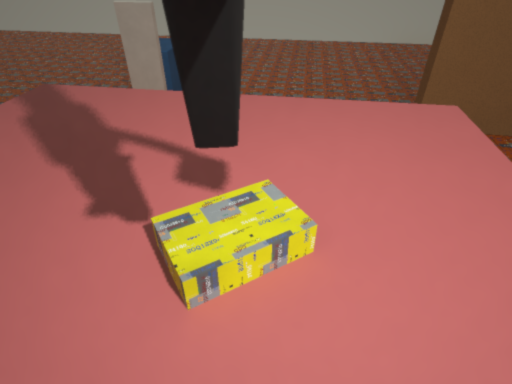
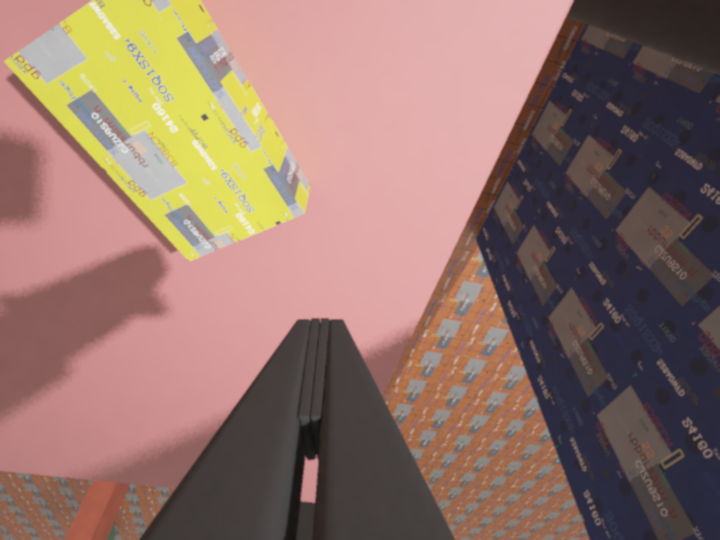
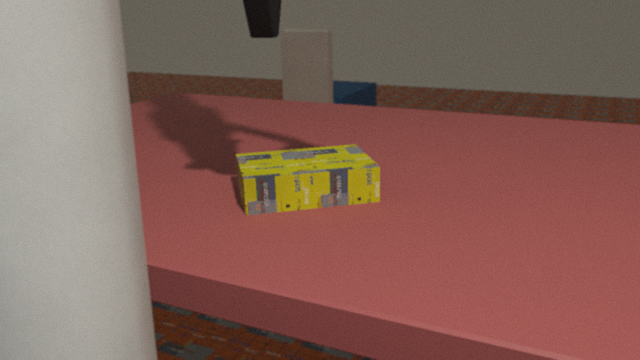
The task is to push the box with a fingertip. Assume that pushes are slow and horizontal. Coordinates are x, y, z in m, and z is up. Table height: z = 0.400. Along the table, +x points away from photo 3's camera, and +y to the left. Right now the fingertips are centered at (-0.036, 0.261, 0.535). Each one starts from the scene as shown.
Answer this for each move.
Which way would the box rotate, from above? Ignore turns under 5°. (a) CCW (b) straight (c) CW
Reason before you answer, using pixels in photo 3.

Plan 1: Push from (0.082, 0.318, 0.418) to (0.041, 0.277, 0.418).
Center of mass: (305, 177)
Path: (220, 159) to (261, 172)
Looking along the push, its line passes 0.022 m right of the center of mass.
Pushing on the right turns it counterclockwise.
Answer: a

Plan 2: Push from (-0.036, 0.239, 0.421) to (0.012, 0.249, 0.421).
Center of mass: (305, 177)
Path: (303, 200) to (293, 179)
Looking along the push, its line passes 0.013 m left of the center of mass.
Pushing on the left turns it clockwise.
Answer: c
